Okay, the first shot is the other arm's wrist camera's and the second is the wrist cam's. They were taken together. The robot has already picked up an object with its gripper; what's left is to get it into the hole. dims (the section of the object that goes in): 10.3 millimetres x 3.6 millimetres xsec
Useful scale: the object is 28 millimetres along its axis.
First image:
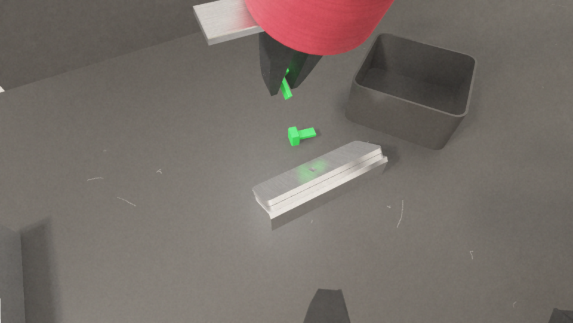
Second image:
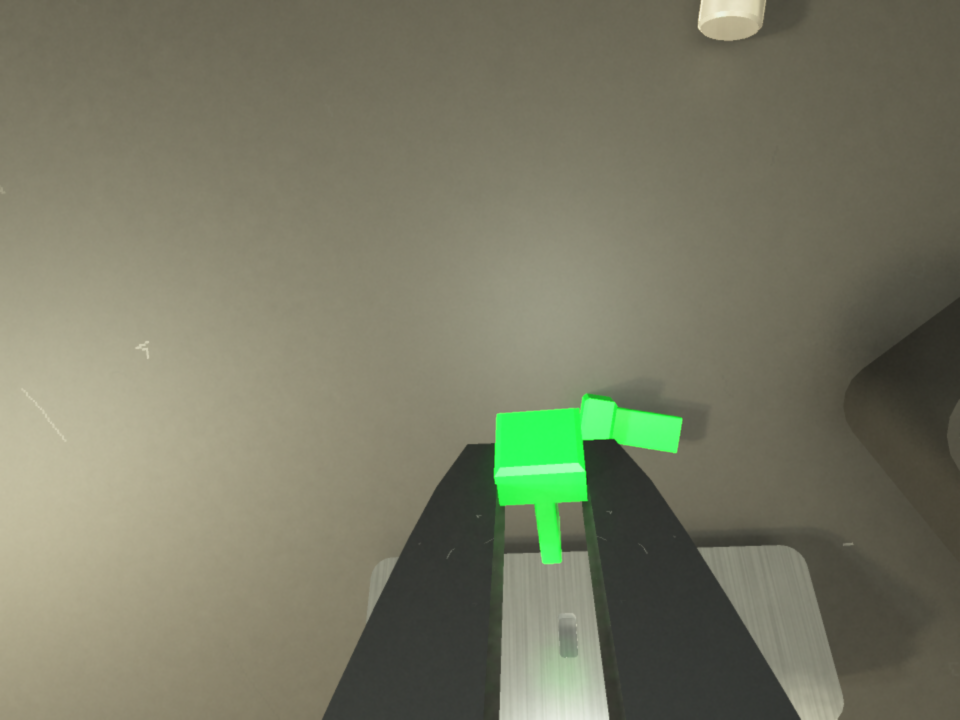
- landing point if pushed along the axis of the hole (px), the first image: (310, 170)
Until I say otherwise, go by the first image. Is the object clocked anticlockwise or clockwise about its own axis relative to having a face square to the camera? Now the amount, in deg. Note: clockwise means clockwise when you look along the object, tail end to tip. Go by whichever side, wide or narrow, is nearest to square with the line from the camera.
Unclear from this view: probably between 5° clockwise and 35° anticlockwise. A closer look or another angle would help.
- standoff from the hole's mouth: 71.1 mm
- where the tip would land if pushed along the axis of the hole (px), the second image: (560, 633)
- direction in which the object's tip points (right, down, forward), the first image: [0.41, 0.91, 0.08]
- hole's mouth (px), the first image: (312, 169)
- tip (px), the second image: (551, 540)
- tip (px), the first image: (288, 97)
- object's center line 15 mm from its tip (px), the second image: (544, 489)
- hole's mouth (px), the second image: (567, 635)
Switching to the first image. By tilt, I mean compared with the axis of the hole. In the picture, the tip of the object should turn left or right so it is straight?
left
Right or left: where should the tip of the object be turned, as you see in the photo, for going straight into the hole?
left
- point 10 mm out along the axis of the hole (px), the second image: (567, 625)
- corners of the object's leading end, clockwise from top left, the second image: (541, 518), (559, 517), (561, 562), (542, 563)
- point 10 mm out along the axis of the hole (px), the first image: (309, 159)
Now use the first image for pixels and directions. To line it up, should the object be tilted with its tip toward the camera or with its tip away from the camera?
Tilt it 13° with its tip away from the camera.
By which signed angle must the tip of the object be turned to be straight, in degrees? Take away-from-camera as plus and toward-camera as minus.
+13°
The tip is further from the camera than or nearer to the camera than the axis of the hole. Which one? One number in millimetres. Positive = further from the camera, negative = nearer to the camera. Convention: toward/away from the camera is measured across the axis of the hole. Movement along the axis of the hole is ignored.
-0.2
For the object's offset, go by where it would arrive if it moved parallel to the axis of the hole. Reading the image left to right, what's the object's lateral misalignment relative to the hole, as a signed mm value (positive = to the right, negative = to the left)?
-1.9 mm
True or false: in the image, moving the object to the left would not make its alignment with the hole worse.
False
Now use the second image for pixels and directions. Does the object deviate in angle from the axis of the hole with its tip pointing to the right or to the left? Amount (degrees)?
1° right
